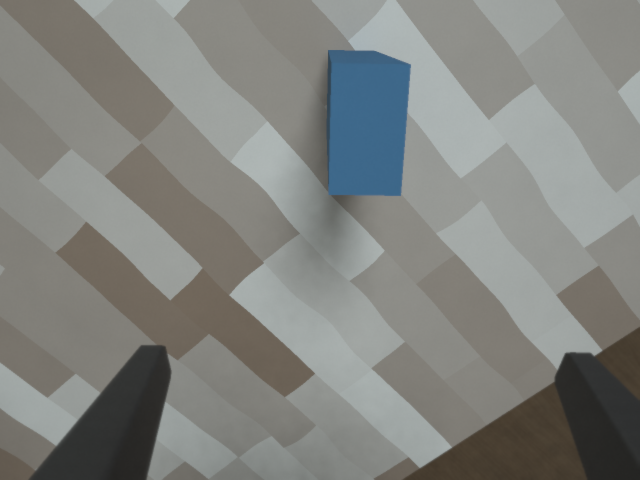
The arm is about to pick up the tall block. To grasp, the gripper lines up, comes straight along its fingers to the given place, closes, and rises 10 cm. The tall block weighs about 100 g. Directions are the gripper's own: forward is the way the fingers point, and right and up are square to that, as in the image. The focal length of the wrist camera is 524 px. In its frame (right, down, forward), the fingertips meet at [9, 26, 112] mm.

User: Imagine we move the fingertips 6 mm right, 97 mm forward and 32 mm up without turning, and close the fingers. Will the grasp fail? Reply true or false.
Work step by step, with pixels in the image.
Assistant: Open fingertips: [244, 63] and [501, 67]
Their height above the table: 104 mm
Way in: clear.
The fingers overlap it by 16 mm from their tips.
Width at the pads: 23 mm
Once gripped, the pads press on it head-on.
Weight: about 100 g
Center of mass: [356, 107]
The pads can hold that.
Answer: false

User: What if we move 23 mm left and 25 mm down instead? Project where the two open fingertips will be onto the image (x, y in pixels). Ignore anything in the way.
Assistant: [91, 425] and [436, 431]
